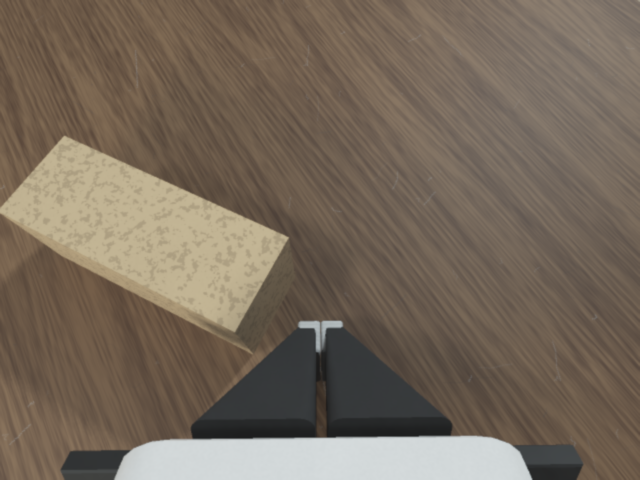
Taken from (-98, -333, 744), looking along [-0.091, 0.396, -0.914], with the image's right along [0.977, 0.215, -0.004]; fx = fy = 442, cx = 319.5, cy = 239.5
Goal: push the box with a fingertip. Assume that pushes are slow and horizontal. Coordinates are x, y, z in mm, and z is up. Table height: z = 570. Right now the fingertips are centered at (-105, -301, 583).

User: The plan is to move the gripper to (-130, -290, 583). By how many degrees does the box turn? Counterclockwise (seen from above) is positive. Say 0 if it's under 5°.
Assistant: 0

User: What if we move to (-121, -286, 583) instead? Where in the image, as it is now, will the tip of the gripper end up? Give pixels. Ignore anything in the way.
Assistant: (288, 289)

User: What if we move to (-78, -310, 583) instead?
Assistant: (391, 379)
